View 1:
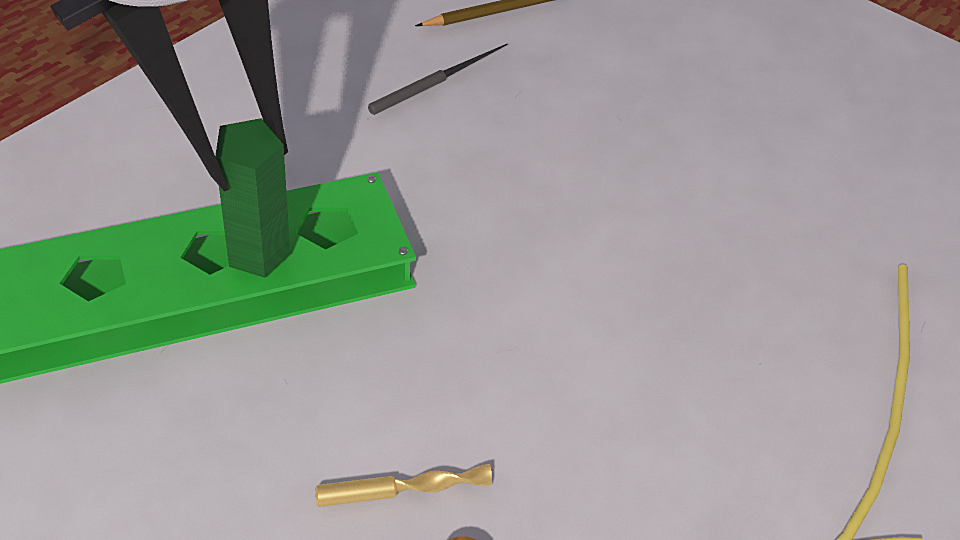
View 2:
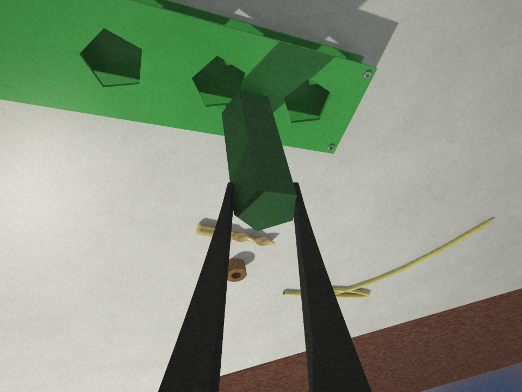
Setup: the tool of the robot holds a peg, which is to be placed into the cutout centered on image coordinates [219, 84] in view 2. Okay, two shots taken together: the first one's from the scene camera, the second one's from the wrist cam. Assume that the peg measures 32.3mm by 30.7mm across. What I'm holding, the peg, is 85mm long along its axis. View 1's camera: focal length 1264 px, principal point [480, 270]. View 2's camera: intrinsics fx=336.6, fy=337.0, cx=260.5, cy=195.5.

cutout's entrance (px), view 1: [213, 250]
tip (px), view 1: [257, 252]
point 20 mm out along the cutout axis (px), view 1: [209, 223]
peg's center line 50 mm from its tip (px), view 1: [251, 191]
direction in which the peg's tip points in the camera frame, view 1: [-0.08, 0.59, 0.80]
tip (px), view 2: [247, 111]
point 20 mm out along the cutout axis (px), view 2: [223, 98]
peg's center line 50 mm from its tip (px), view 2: [257, 162]
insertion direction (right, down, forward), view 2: [-0.19, -0.66, 0.73]
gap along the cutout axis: 4.4 mm
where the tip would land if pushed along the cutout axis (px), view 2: [246, 108]
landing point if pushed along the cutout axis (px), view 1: [258, 258]
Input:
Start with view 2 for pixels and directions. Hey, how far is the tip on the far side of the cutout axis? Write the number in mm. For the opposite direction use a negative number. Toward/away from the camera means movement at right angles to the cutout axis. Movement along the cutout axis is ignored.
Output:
21.3
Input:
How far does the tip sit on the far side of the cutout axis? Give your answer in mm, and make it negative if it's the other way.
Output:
21.3
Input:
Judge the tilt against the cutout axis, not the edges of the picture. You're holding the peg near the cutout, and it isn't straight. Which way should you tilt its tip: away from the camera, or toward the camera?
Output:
away
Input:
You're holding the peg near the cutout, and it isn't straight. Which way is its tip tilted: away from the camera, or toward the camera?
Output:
toward
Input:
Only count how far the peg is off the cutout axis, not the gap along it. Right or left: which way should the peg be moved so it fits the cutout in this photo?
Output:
left
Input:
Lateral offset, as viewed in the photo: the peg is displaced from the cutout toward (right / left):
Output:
Right
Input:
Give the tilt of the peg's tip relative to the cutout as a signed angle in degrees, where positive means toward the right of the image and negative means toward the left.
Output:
+4°
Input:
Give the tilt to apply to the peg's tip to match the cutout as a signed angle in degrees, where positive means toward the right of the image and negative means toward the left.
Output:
-4°
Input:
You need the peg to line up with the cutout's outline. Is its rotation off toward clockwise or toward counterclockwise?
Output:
It's off toward counterclockwise.
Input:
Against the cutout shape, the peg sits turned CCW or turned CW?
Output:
CCW
